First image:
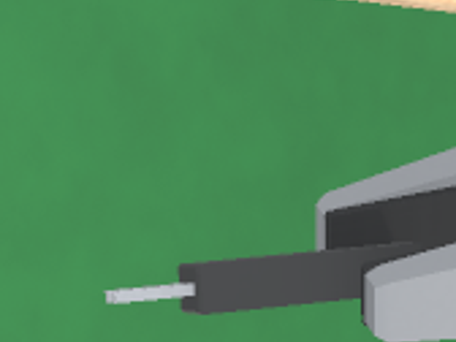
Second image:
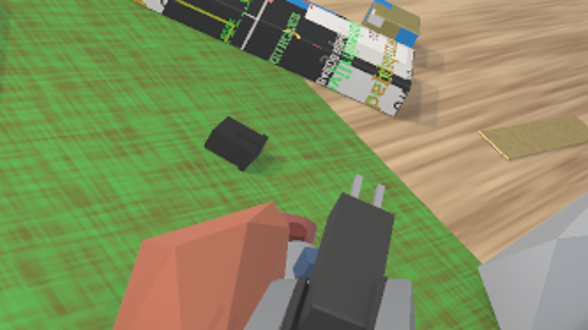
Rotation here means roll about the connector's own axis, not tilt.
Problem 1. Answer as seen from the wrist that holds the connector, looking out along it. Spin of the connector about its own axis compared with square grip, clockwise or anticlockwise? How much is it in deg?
30 degrees clockwise
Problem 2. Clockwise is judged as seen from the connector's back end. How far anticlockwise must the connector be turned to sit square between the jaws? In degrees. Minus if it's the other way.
30
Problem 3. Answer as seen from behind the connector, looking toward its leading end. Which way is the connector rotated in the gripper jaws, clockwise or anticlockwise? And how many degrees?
30 degrees clockwise
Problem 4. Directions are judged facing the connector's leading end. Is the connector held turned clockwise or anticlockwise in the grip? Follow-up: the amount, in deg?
30 degrees anticlockwise
